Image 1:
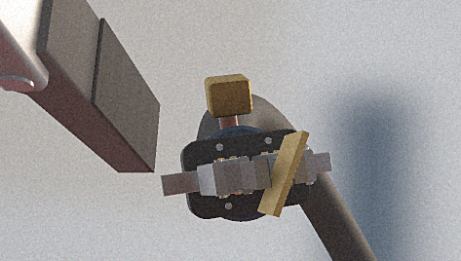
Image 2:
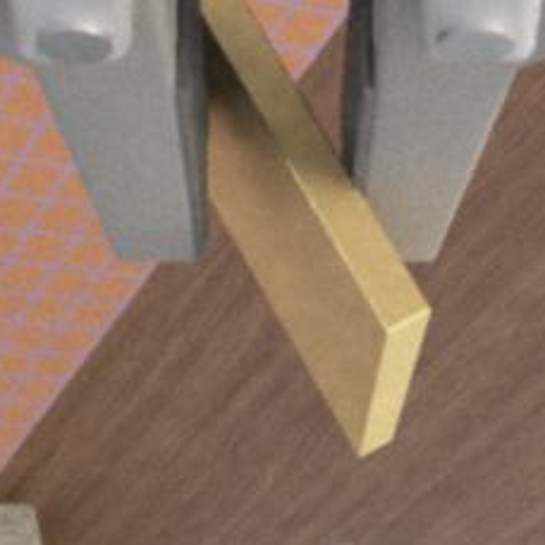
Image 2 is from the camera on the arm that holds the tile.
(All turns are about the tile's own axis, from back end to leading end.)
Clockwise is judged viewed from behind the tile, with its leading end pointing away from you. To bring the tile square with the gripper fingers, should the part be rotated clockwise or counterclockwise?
Clockwise
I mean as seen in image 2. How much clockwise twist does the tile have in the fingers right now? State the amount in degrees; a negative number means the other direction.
-29
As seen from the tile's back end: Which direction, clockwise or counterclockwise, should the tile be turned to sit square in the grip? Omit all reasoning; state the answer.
Clockwise
